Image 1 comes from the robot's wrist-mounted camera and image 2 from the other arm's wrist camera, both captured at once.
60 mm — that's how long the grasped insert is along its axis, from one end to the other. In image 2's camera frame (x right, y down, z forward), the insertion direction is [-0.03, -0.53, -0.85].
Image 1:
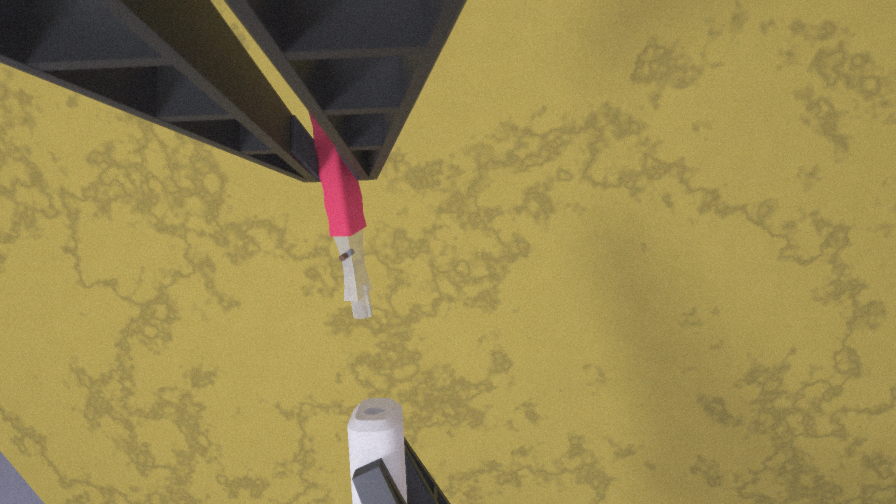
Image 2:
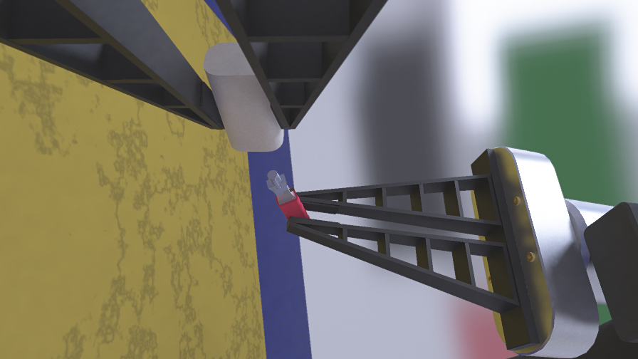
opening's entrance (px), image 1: (373, 411)
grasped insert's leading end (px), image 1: (362, 315)
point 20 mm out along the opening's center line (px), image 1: (369, 342)
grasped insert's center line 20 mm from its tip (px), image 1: (351, 246)
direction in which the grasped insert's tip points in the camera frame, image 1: [0.10, 0.95, 0.30]
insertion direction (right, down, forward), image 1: [0.04, 0.99, 0.14]
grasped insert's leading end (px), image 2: (272, 174)
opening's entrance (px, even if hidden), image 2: (262, 139)
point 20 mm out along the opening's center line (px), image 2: (268, 167)
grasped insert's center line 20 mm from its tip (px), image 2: (284, 194)
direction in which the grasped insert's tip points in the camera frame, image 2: [-0.20, -0.47, -0.86]
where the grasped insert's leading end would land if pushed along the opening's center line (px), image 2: (263, 136)
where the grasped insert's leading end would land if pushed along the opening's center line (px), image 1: (367, 411)
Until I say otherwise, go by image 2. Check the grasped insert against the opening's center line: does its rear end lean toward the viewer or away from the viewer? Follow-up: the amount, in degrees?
1 degree away
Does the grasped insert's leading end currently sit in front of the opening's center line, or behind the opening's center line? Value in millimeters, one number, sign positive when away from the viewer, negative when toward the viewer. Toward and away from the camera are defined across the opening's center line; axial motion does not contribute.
1.3
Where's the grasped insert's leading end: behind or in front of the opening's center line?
behind
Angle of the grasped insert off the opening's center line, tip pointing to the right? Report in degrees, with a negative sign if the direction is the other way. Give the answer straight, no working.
-10
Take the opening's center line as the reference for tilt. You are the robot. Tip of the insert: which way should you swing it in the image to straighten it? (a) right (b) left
a
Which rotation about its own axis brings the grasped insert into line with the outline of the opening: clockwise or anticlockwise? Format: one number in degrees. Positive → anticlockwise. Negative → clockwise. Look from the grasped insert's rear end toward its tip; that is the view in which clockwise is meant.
20
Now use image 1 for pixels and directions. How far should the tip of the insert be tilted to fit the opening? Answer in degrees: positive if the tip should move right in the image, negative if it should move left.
-5°
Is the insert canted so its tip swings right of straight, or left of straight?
Right
